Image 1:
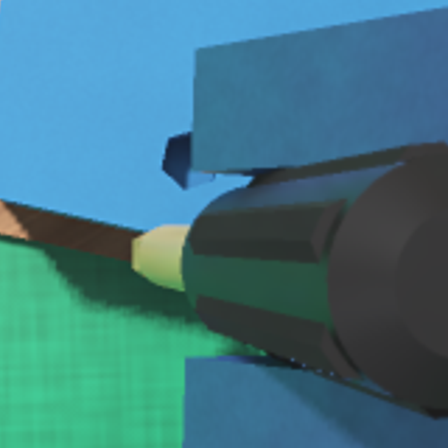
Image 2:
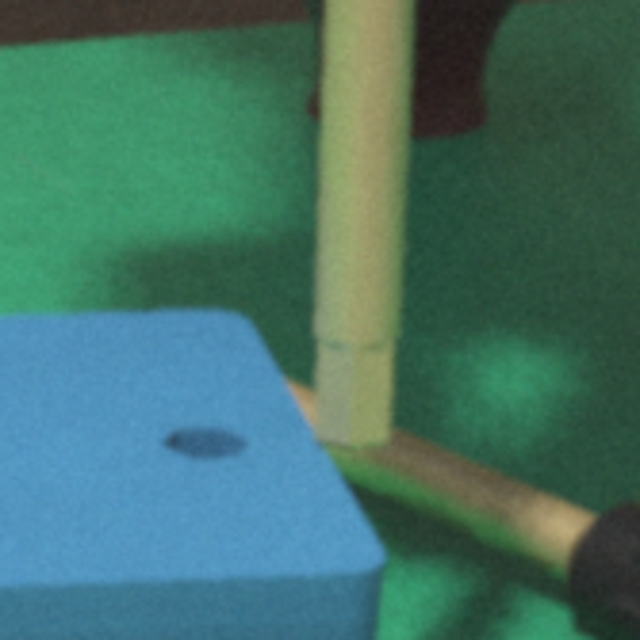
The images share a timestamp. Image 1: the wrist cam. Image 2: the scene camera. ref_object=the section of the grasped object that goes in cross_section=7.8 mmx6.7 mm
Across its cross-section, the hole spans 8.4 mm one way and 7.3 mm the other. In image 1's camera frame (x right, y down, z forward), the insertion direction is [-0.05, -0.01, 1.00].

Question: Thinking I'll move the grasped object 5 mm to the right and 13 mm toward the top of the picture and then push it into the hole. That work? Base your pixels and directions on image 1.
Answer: Not yet. Swing the grasped object's top 7 deg to the left, pivoting on its tip. Turn it 11 deg clockwise, as seen from its top. Then make that move, and guide it straight in.
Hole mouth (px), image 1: x=191, y=159
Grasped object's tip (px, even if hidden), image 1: x=157, y=255
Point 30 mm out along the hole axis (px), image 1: x=199, y=143
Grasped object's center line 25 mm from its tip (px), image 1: x=186, y=257
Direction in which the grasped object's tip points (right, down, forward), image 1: [-0.17, -0.02, 0.98]
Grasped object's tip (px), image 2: x=353, y=440
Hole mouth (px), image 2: x=206, y=443
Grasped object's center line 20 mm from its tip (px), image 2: x=361, y=224
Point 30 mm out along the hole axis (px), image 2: x=226, y=125
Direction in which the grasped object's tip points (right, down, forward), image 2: [0.01, 0.91, 0.41]
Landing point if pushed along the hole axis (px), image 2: x=352, y=445
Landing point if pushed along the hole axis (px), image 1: x=157, y=255
